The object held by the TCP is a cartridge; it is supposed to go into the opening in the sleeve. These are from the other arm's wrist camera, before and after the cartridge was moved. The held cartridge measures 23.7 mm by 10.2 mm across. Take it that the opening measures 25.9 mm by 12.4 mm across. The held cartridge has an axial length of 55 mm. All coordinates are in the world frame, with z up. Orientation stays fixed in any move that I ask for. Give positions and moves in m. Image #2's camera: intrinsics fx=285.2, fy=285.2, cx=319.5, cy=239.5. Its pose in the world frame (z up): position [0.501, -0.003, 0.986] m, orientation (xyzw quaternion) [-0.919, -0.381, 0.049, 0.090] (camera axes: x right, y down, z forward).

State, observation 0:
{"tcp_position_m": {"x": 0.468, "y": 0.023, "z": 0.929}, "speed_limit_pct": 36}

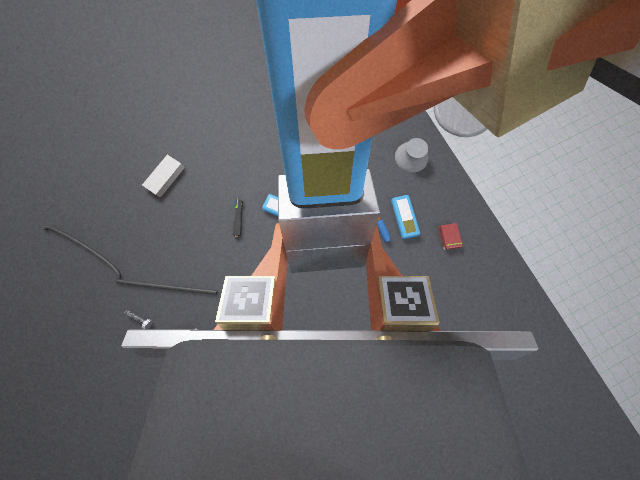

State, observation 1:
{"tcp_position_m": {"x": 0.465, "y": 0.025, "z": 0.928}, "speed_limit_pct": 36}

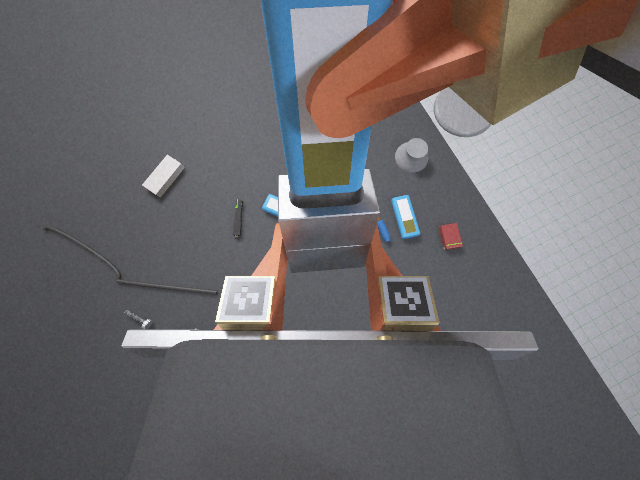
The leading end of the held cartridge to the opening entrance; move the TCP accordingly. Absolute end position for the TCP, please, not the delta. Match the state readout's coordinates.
{"x": 0.466, "y": 0.024, "z": 0.924}

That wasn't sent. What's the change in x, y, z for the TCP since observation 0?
{"x": -0.003, "y": 0.002, "z": -0.001}

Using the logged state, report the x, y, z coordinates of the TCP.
{"x": 0.465, "y": 0.025, "z": 0.928}
